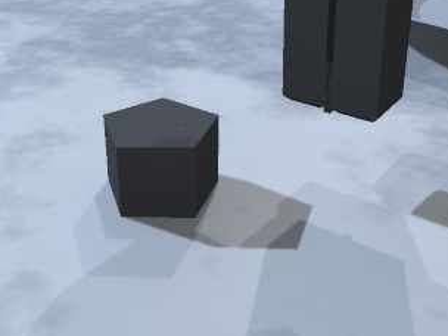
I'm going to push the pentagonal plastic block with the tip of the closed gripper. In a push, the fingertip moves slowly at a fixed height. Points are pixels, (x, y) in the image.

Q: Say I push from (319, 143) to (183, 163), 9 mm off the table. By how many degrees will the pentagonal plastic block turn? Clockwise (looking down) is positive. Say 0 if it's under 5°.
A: 0

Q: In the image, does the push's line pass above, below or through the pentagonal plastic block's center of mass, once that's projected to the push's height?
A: Through it

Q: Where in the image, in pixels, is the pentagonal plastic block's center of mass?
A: (160, 157)
